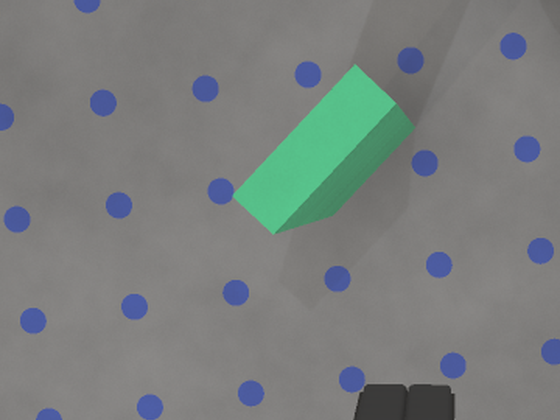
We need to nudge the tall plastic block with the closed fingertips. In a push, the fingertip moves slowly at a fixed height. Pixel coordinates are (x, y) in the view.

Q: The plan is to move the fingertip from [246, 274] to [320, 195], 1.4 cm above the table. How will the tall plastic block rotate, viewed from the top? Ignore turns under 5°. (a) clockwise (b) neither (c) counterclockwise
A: b
